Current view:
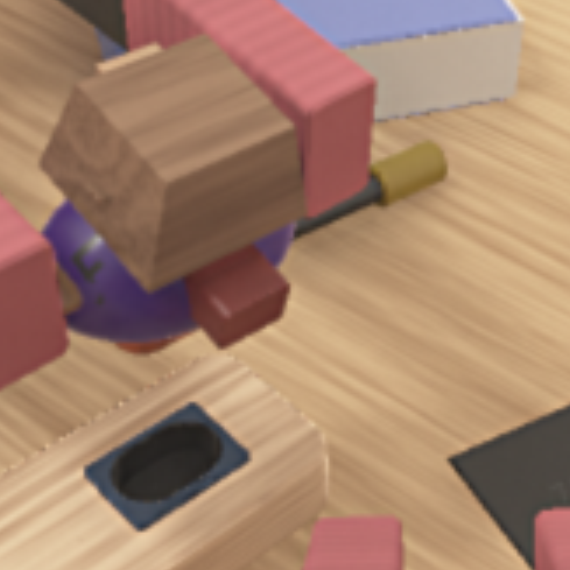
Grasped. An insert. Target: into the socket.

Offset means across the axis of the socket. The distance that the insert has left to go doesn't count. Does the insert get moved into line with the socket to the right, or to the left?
left
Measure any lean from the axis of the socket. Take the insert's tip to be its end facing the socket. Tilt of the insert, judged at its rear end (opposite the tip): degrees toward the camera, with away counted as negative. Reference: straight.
10°
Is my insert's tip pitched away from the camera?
Yes.
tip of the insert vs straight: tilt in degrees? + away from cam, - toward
+10°
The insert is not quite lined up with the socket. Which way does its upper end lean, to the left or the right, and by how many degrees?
To the right, 10°
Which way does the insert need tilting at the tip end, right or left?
Right
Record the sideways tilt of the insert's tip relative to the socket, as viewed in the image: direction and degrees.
Left, 10°
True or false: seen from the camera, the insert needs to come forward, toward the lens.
False
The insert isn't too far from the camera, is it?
No, it isn't.
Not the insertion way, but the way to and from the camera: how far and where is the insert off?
2.1 mm too close to the camera
